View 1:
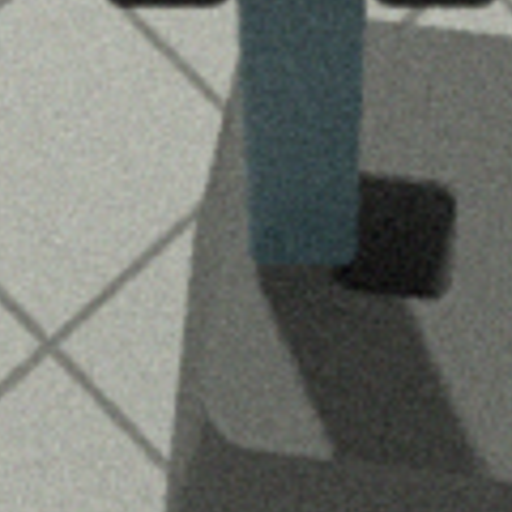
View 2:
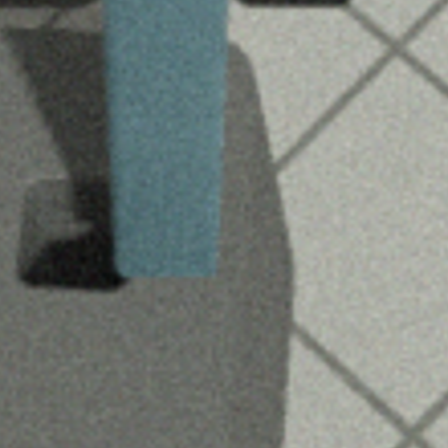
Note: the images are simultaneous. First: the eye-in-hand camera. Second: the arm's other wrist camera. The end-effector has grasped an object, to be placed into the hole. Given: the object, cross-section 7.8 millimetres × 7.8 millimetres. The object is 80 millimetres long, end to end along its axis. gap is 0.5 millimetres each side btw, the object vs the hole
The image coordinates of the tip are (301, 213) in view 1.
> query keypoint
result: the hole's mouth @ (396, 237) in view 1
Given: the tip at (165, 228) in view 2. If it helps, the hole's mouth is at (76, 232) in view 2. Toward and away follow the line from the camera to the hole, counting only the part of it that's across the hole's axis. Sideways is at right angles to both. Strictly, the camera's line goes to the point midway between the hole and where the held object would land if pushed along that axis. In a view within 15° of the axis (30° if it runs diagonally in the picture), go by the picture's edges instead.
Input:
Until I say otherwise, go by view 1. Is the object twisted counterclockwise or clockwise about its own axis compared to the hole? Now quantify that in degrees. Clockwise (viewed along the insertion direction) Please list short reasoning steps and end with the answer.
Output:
Across its tip, its midline runs from (248, 213) to (355, 214)
Matched to the hole, that would run from (248, 209) to (354, 218)
So it's rolled about 5° counterclockwise
Final answer: 5 degrees counterclockwise

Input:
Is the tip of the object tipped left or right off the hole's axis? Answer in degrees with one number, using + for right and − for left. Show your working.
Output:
Tip at (301, 213)
30 mm back along its center line: (301, 57)
If it were straight, that would be at (352, 68)
The difference has a component of 51.1 px left
At about 15.55 px/mm, that's 51.1 / 15.55 = 3.3 mm
Its tail end leans asin(3.3 / 30) = 6° that way, so its tip points right
Final answer: 6
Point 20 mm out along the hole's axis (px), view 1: (436, 147)
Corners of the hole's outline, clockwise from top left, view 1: (341, 172), (459, 187), (451, 302), (331, 287)
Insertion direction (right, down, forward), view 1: [-0.08, 0.42, 0.91]
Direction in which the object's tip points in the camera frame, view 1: [0.03, 0.44, 0.90]
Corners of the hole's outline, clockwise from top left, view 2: (25, 175), (138, 181), (127, 290), (13, 283)
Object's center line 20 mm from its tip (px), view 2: (165, 134)
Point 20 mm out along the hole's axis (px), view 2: (37, 135)
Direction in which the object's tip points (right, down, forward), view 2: [0.03, 0.44, 0.90]
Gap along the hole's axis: 2.3 mm
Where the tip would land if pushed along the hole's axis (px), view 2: (169, 238)
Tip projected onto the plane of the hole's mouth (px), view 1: (298, 223)
